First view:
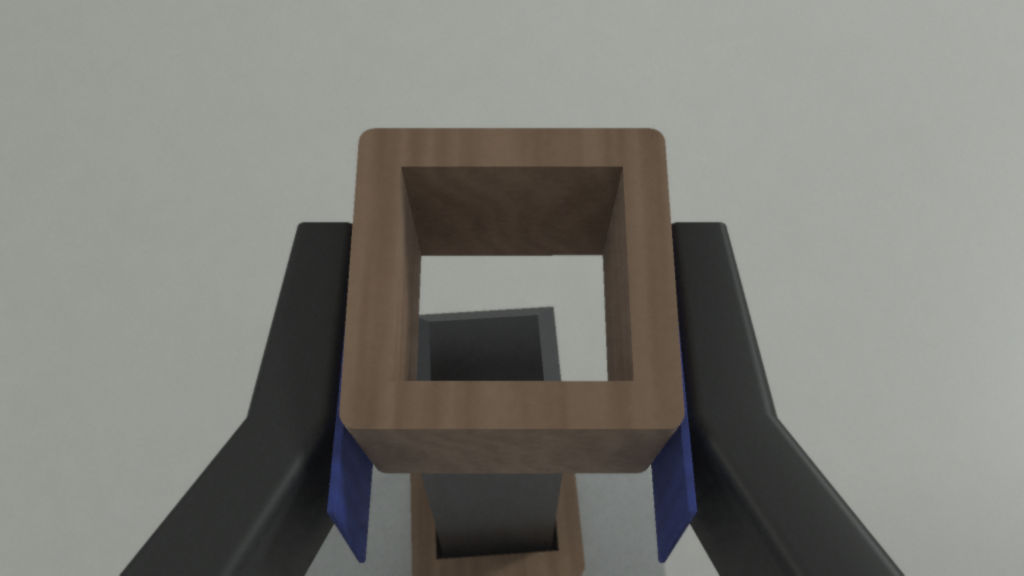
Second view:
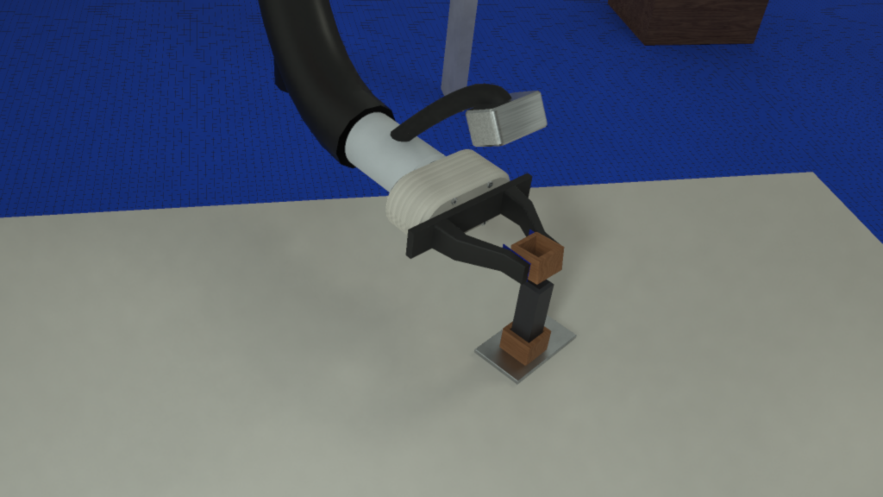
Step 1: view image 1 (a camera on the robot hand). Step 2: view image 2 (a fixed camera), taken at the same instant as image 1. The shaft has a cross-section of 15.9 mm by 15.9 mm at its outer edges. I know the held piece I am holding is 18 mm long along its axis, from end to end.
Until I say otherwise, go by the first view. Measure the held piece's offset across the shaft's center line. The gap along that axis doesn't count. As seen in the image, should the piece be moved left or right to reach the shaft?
Left
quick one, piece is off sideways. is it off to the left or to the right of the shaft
to the right
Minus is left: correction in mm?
-2.6 mm
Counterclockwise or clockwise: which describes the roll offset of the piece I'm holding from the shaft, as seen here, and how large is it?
Clockwise, 4°.
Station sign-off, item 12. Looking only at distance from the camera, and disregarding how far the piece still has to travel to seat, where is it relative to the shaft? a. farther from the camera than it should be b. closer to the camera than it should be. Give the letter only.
b
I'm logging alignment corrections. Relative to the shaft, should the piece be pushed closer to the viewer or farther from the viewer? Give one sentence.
It should be pushed farther from the viewer.
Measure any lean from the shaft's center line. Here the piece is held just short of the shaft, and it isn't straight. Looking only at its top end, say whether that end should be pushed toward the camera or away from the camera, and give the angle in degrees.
Away from the camera, 8°
